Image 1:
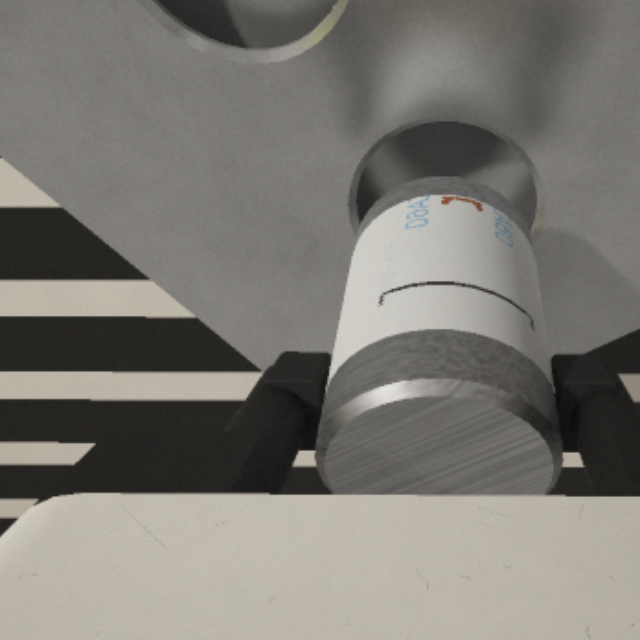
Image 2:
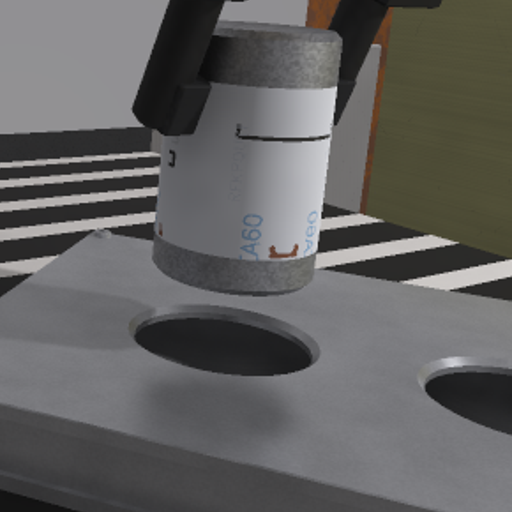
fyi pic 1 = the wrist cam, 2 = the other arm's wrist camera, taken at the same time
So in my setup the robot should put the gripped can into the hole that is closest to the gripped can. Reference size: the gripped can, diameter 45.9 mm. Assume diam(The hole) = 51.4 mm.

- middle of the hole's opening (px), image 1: (446, 214)
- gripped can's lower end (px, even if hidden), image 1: (444, 254)
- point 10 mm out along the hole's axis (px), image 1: (446, 234)
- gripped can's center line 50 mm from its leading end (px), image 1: (441, 393)
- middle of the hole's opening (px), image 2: (222, 336)
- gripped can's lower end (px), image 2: (230, 271)
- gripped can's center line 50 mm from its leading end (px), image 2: (249, 101)
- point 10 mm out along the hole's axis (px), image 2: (226, 304)
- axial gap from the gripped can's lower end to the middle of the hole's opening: 19.9 mm
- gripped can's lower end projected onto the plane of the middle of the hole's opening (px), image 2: (223, 336)
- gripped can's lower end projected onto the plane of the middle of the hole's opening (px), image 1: (445, 214)
